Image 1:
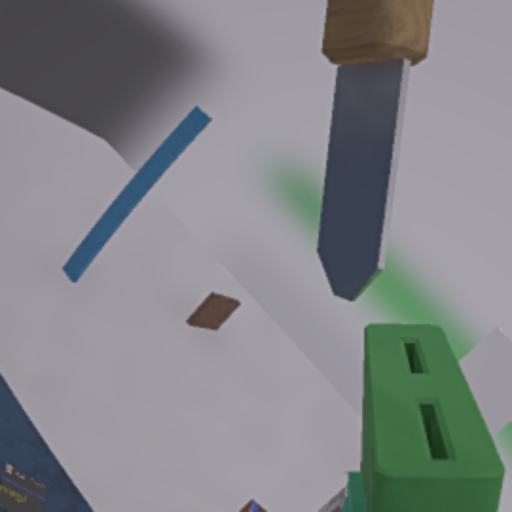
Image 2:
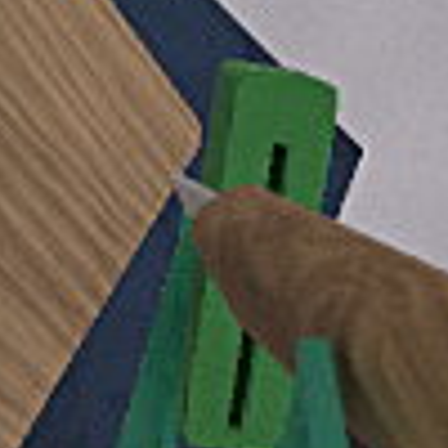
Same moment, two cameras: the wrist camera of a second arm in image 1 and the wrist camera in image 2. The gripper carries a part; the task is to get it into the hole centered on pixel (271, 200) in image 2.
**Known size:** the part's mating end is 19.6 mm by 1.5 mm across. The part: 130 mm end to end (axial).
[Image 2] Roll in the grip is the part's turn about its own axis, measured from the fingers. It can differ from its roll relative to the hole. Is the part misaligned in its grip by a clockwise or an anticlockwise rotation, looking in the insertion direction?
Anticlockwise

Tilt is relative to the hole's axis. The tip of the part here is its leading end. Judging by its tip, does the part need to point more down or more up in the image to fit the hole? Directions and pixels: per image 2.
up

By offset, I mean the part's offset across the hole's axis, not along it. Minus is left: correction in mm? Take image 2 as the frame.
15 mm

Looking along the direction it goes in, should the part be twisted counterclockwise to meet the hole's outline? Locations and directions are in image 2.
No.

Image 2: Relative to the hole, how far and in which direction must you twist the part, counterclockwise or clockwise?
Twist it 38° clockwise.

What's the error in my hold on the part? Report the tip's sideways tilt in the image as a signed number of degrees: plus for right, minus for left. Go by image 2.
-7°

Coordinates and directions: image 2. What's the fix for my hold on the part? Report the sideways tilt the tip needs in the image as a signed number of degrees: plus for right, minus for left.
7°
